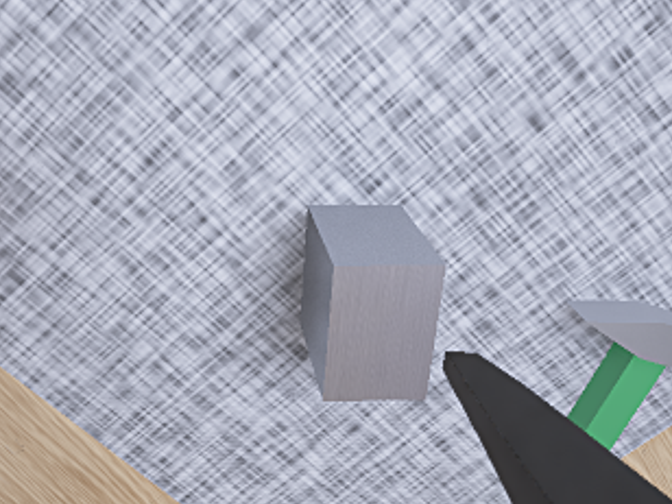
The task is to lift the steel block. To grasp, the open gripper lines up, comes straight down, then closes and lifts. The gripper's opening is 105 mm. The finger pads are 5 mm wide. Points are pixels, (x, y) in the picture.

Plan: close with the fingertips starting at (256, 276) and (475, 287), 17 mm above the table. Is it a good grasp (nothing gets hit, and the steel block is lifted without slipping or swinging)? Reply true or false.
true
